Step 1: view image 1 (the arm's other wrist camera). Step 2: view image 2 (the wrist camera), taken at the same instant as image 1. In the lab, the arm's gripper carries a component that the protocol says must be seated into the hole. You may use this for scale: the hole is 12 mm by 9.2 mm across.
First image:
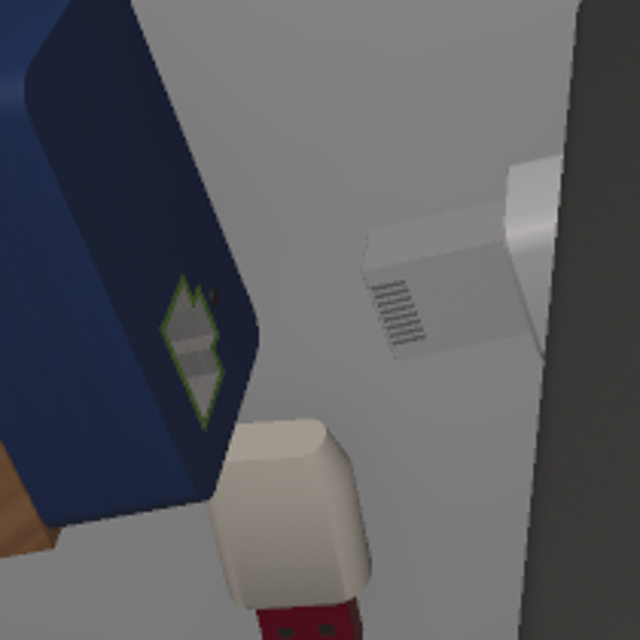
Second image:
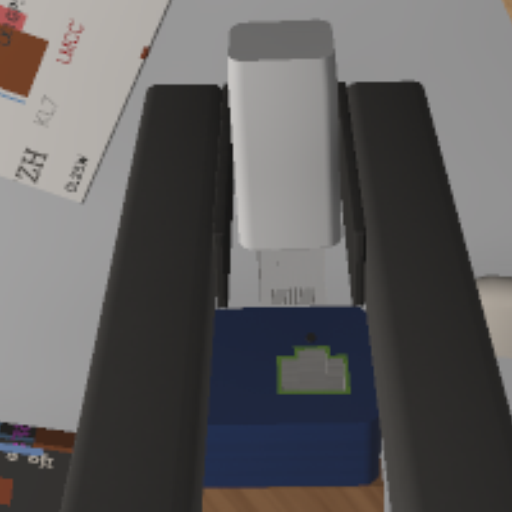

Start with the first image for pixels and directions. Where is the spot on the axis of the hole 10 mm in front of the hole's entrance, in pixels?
x=285, y=334

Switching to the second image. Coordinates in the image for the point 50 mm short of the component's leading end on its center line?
x=281, y=49

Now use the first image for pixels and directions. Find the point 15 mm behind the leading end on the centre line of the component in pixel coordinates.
x=524, y=264

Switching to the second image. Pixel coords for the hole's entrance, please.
x=313, y=374

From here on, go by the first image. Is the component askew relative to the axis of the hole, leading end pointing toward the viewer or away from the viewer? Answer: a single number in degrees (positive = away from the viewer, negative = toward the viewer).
-1

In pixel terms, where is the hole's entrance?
x=193, y=351

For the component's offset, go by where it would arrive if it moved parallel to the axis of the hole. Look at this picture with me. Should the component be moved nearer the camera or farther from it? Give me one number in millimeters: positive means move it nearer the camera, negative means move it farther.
-2.8 mm

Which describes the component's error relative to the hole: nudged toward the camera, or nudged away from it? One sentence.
It's nudged toward the camera.

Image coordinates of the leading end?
x=381, y=295

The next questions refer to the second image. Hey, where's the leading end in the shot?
x=293, y=292

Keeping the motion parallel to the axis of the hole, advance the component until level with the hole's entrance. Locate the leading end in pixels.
x=295, y=379

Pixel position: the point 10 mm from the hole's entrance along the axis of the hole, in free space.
x=312, y=335

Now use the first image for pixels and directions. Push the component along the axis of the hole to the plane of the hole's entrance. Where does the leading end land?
x=180, y=333

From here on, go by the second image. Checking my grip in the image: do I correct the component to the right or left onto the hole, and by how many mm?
Right, 3.3 mm

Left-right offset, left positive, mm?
3.3 mm
